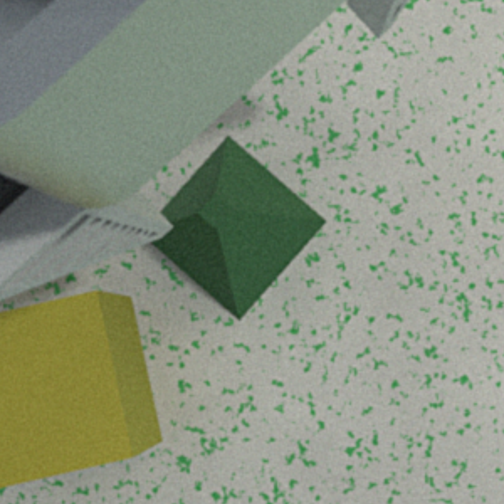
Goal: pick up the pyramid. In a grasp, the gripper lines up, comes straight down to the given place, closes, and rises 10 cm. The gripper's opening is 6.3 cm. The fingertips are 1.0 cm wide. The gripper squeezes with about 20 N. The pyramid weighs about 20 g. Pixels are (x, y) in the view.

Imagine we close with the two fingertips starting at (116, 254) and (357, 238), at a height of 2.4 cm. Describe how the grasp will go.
It slips out as the fingers close.
